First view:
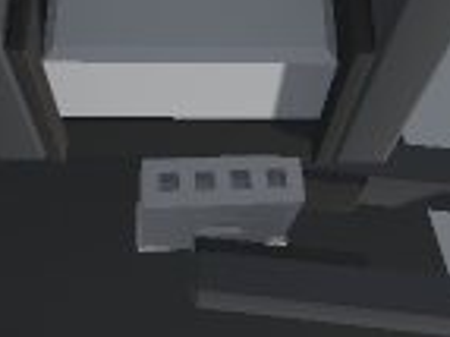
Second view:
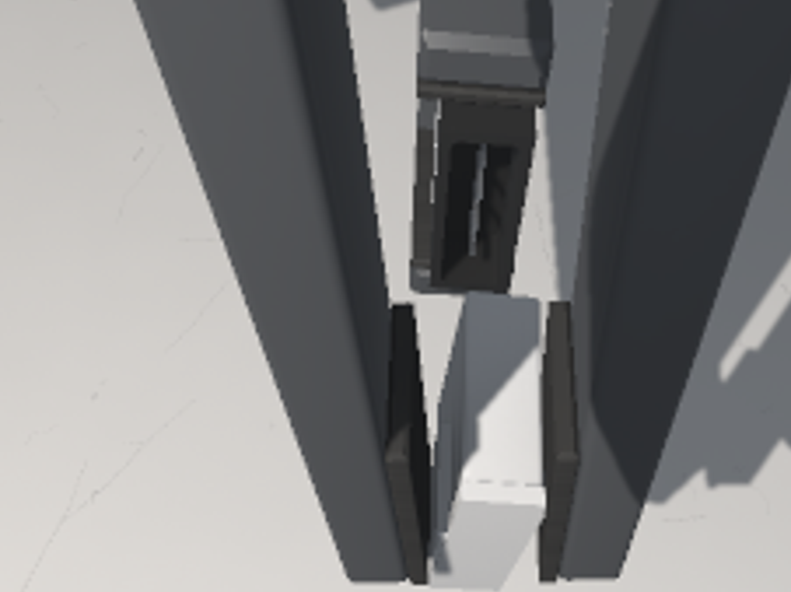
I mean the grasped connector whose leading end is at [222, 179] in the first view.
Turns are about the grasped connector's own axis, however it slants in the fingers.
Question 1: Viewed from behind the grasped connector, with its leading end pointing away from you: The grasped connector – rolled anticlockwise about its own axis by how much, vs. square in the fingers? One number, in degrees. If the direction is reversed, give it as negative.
-10
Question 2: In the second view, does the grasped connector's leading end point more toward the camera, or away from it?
away
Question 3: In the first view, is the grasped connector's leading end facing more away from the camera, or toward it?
toward
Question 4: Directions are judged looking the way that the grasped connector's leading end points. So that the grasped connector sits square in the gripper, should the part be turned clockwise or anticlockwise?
anticlockwise
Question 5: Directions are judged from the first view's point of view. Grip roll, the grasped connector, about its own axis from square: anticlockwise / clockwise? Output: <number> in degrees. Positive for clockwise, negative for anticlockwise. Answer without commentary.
-10
